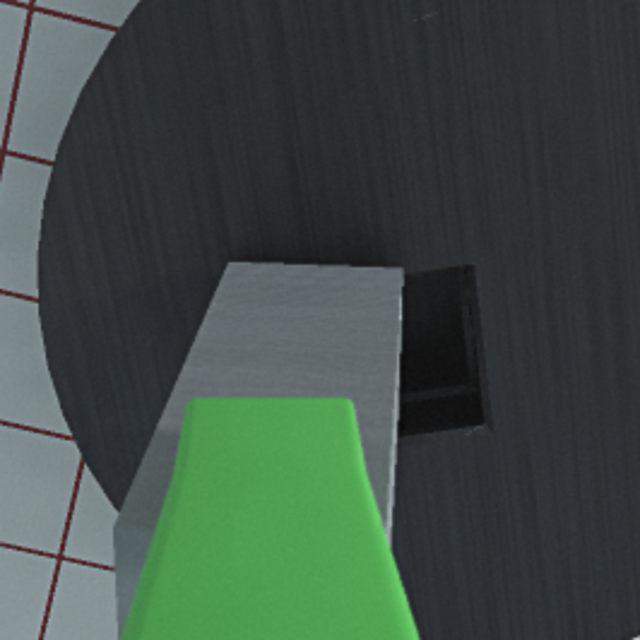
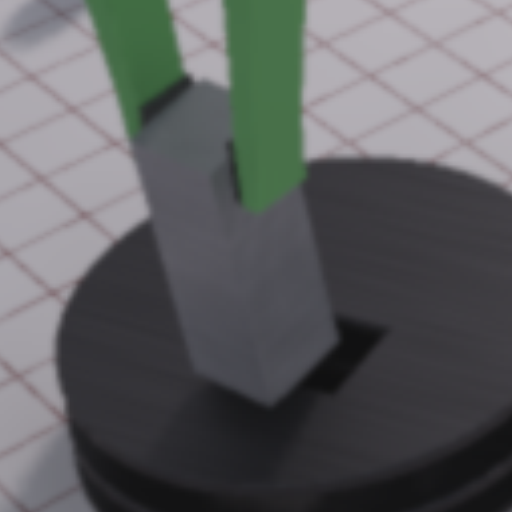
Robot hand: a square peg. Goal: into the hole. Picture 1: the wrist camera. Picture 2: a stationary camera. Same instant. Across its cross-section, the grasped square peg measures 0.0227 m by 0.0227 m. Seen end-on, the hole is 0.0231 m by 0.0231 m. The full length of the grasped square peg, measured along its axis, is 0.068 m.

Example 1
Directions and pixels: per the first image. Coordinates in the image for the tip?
[314, 345]

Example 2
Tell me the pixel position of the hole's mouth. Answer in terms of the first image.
[392, 364]

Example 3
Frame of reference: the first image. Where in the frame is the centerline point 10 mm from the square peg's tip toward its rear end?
[307, 376]

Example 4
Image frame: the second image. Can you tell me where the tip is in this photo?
[266, 355]

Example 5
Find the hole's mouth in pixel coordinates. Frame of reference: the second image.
[315, 348]

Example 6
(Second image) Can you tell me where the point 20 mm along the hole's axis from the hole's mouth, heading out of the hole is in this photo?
[305, 278]

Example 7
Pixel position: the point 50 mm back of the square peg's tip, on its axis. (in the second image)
[222, 190]

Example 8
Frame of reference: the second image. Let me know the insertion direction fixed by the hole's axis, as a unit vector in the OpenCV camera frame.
[0.01, 0.86, 0.51]

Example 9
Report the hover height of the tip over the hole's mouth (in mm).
4.0 mm

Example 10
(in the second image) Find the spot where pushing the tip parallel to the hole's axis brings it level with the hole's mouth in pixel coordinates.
[268, 369]

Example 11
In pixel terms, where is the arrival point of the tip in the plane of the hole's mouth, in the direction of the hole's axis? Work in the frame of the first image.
[313, 335]

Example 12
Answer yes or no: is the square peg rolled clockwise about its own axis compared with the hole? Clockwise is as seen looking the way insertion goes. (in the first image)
yes

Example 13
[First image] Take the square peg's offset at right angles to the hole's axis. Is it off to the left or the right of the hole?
left

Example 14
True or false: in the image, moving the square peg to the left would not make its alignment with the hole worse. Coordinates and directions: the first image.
False

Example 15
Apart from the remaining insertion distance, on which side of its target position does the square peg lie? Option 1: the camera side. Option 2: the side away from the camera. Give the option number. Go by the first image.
1

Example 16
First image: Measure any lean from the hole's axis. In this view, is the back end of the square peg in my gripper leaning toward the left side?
Yes

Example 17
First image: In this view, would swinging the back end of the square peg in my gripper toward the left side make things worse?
Yes

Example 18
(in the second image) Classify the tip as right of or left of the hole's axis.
left

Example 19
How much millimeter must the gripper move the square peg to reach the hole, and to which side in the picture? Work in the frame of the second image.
10.9 mm to the right

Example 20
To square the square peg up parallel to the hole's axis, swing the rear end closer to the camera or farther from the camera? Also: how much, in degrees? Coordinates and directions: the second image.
farther, 5°

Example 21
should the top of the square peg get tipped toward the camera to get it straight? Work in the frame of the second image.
no
